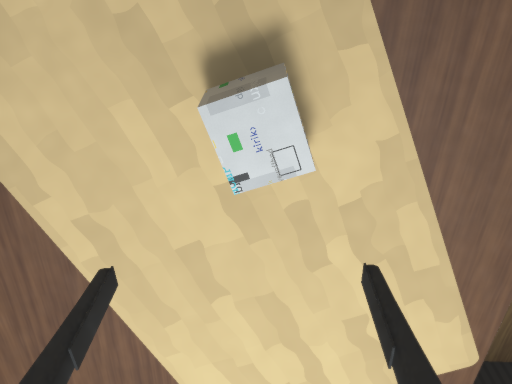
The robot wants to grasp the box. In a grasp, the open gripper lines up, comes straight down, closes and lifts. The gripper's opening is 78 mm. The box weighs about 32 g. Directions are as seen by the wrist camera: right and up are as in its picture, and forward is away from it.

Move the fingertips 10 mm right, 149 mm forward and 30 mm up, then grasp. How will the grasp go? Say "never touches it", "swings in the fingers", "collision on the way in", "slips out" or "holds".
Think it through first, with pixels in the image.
Open fingertips: [206, 186] and [319, 184]
Their height above the table: 17 mm
Way in: clear.
Between the pads: nothing. They close 2 mm to the side of it.
Answer: never touches it
